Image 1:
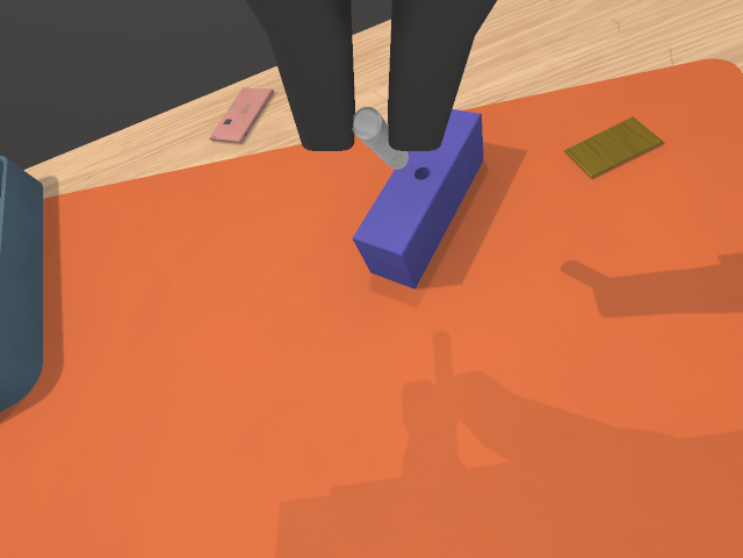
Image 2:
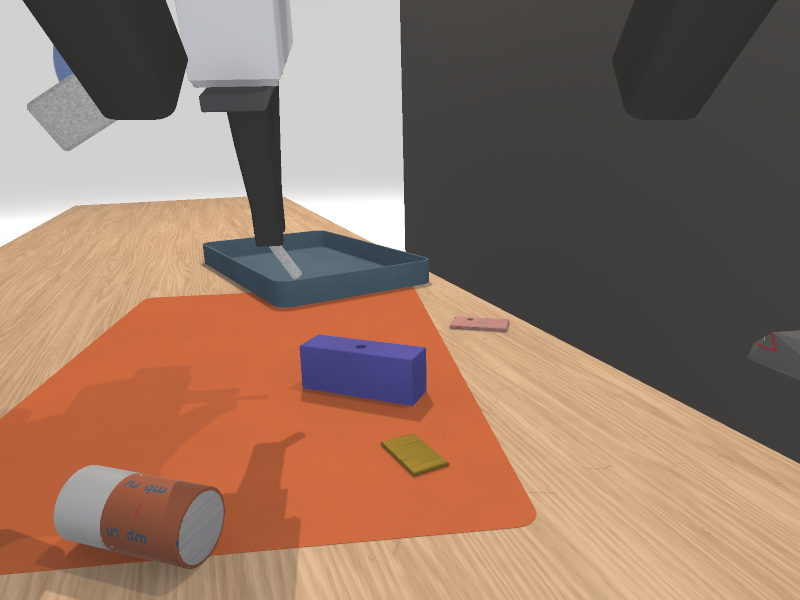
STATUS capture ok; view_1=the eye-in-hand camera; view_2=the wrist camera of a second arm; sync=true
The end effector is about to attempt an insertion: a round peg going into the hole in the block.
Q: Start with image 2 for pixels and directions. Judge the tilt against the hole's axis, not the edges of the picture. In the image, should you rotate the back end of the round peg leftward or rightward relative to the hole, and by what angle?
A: Rightward, 33°
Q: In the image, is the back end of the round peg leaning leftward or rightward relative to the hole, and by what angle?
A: Leftward, 33°
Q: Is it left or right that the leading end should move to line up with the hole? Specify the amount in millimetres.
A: right, 31.2 mm
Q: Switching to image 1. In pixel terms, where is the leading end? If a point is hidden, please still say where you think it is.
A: (398,158)
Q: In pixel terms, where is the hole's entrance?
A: (422,173)
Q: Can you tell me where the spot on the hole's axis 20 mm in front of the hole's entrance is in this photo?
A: (412,132)
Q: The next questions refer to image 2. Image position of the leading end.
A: (298,277)
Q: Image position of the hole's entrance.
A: (360,346)
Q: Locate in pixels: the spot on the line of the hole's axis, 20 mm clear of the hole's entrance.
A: (359,311)
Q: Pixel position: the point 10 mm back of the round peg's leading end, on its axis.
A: (287,261)
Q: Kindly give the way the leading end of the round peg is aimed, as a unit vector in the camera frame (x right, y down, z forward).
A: [0.56, 0.79, 0.26]
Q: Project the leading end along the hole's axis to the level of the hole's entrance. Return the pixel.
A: (303,349)
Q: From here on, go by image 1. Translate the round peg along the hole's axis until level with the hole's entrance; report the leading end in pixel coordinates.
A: (422,244)
